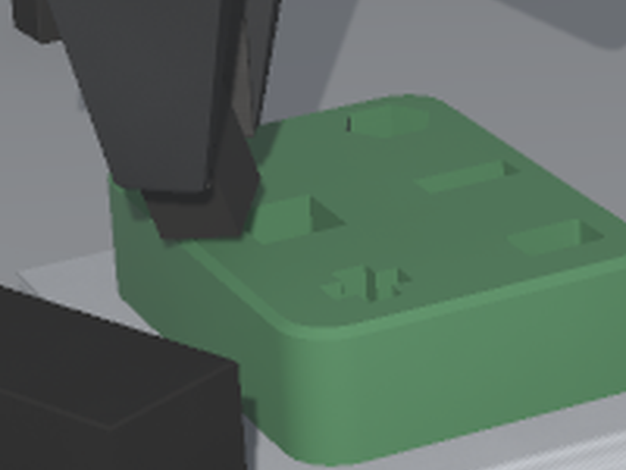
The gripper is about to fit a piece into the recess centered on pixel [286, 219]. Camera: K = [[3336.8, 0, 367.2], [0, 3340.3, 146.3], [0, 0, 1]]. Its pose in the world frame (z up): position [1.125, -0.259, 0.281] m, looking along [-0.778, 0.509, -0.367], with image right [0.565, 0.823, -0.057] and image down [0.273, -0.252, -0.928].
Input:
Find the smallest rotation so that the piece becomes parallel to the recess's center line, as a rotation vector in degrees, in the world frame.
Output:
[-21, -7, 0]
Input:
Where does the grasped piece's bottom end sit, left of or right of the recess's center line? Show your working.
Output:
Bottom at [212, 211], recess at [286, 219]
Gap along the axis ≈ 4.7 mm
Pushed straight in, it lands at [214, 233]
Its miss has a component of 72.8 px left
Scale that way ≈ 5.27 px/mm
Offset = 72.8 / 5.27 = 13.8 mm
Answer: left
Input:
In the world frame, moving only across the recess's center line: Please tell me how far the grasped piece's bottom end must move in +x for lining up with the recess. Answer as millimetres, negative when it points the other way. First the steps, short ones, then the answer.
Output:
Move right ≈ 13.8 mm, along [0.51, 0.86, 0.00]
Move away from the camera ≈ 4.5 mm, along [-0.86, 0.51, 0.00]
x: 13.8 × 0.51 + 4.5 × -0.86 = 3.2 mm
Answer: 3.2
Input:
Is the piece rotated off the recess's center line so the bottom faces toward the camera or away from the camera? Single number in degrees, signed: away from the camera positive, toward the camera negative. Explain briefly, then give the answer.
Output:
If it were straight, the piece would be seen about 68° from end-on
It's seen about 52° from end-on
Its rear end leans 68 - 52 = 16° toward the camera, so its bottom points away from the camera
Answer: 16
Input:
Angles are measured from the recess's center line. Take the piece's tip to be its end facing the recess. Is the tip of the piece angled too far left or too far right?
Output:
Too far right
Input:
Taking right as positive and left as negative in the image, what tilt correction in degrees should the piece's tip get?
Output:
-14°
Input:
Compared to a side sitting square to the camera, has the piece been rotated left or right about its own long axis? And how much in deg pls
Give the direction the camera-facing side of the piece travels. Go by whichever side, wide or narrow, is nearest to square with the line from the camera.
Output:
left, 30°
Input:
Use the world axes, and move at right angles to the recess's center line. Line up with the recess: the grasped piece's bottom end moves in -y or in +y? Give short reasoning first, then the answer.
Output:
Move right ≈ 13.8 mm, along [0.51, 0.86, 0.00]
Move away from the camera ≈ 4.5 mm, along [-0.86, 0.51, 0.00]
y: 13.8 × 0.86 + 4.5 × 0.51 = 14.2 mm
Answer: +y
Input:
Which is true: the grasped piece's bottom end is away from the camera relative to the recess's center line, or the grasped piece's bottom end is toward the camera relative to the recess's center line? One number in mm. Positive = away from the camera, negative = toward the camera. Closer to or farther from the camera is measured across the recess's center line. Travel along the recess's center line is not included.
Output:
-4.5
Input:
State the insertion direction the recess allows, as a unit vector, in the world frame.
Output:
[0.00, 0.00, -1.00]
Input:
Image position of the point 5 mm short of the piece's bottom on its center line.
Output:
[204, 191]
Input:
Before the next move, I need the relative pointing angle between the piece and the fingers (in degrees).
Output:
22°
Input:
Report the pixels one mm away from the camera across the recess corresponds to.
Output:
2.0
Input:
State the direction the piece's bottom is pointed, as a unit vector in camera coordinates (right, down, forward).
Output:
[0.27, 0.74, 0.61]
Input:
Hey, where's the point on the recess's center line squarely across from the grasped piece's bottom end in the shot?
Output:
[284, 196]
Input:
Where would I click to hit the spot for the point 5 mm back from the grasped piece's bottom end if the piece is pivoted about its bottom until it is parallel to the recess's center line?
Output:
[210, 186]
